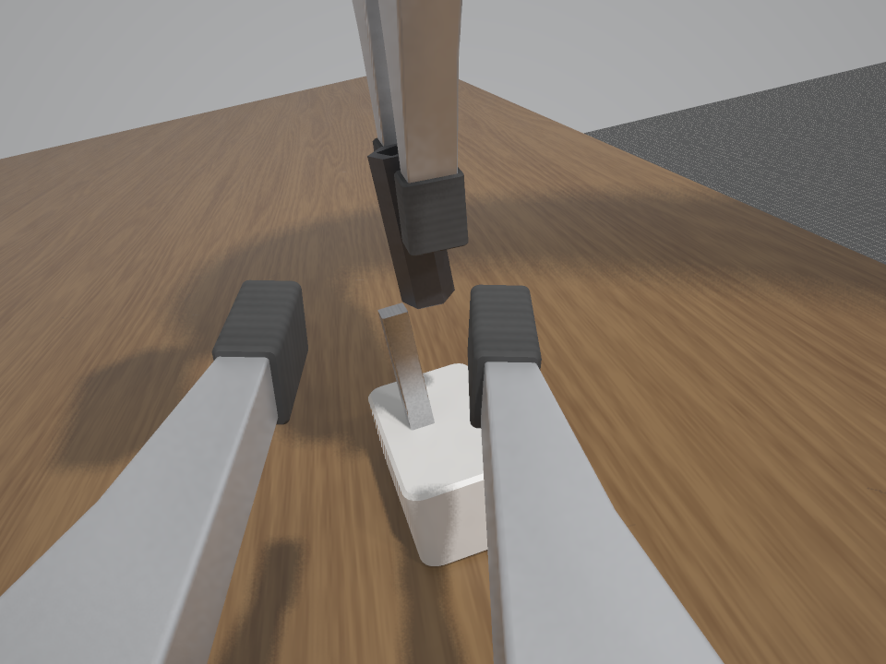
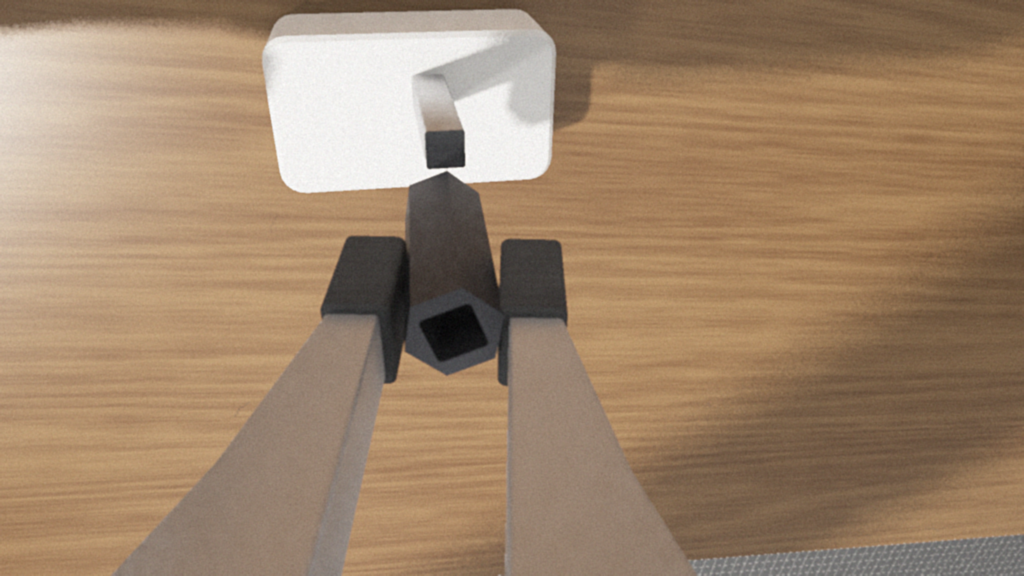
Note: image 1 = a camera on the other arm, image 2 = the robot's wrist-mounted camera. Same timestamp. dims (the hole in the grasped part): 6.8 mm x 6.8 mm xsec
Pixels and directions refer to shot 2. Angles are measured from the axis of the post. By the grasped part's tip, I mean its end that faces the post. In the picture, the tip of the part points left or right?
right

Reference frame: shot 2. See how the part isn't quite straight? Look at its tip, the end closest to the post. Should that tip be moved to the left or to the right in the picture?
Left

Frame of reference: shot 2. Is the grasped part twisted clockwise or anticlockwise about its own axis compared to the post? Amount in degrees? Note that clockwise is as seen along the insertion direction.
20° anticlockwise

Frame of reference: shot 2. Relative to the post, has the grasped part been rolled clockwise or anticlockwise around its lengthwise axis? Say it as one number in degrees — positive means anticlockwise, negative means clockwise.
20

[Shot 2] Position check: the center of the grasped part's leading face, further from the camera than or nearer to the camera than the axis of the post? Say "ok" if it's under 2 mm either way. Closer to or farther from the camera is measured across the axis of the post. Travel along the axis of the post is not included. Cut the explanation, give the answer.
further

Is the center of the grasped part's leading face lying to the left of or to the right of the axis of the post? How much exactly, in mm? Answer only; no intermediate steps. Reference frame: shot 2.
2.9 mm left

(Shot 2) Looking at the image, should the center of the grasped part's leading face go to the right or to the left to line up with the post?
right

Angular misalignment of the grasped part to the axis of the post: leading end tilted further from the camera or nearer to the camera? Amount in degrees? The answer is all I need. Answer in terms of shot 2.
1° further
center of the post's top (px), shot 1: (392, 310)
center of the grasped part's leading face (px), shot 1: (428, 296)
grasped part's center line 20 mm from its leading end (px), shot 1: (411, 218)
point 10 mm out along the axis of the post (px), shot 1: (382, 272)
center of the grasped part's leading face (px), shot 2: (441, 206)
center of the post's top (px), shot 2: (445, 149)
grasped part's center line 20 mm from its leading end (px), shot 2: (447, 267)
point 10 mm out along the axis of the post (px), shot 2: (452, 174)
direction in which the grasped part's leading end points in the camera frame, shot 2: [-0.12, -0.52, 0.84]
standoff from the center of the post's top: 1.3 mm
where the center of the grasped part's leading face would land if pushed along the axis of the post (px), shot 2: (440, 203)
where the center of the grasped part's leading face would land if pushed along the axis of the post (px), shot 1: (429, 301)

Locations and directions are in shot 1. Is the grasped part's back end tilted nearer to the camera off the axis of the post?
yes

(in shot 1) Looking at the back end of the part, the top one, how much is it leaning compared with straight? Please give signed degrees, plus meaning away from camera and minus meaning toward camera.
-3°
